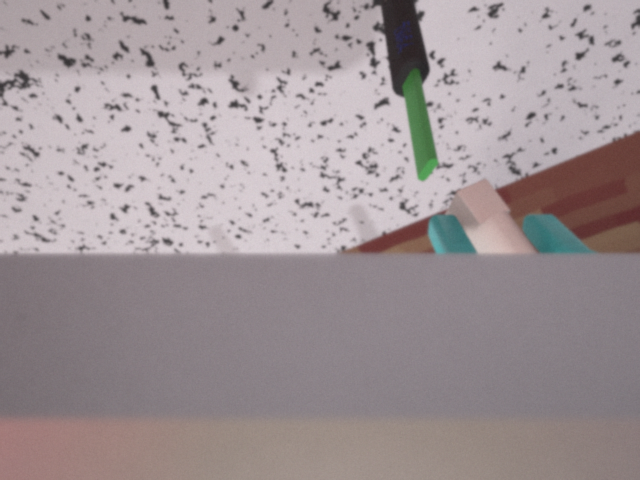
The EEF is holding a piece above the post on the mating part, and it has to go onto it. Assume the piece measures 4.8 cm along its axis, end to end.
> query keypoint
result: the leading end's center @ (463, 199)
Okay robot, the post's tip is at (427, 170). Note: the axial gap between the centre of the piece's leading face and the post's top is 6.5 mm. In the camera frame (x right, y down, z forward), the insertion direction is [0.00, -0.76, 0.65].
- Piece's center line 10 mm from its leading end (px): (490, 237)
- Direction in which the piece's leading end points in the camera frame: [-0.45, -0.81, 0.38]
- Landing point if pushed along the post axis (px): (458, 177)
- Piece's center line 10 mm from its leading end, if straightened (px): (471, 235)
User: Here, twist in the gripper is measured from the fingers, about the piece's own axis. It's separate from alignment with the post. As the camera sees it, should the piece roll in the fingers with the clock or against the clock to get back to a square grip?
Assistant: against the clock
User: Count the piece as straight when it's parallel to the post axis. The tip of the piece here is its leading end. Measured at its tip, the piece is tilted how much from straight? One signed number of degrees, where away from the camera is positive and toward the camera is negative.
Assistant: -23°
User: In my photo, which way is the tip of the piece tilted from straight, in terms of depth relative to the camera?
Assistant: Toward the camera
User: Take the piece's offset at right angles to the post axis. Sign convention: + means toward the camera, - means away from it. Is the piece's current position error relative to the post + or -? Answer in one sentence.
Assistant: The error is -.
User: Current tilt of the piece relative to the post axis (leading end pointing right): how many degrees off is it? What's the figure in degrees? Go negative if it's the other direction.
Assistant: -21
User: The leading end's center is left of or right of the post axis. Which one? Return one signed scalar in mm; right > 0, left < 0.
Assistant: +5.8
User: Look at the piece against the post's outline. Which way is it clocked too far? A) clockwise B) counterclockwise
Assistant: B
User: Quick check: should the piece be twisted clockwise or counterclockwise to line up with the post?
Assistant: clockwise
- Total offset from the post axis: 7.2 mm
